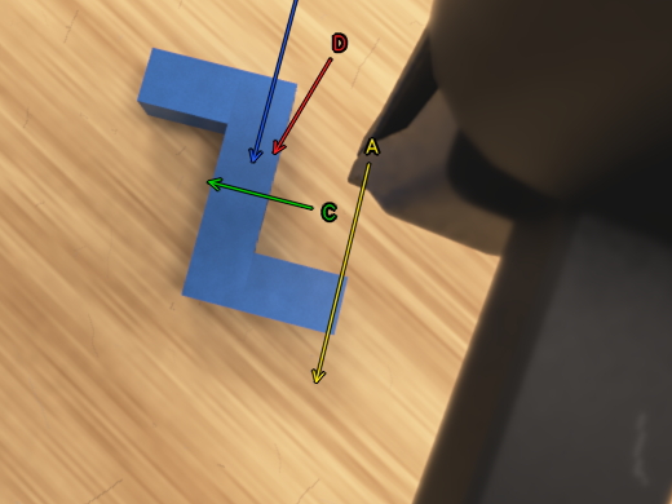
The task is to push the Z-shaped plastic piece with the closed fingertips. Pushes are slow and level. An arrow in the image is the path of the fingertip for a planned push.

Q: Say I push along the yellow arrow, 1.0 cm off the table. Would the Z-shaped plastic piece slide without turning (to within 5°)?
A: No

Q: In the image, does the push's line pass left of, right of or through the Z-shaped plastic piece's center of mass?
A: Right of it

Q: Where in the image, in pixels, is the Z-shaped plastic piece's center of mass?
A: (241, 191)

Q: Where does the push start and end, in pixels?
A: From (369, 163) to (316, 381)
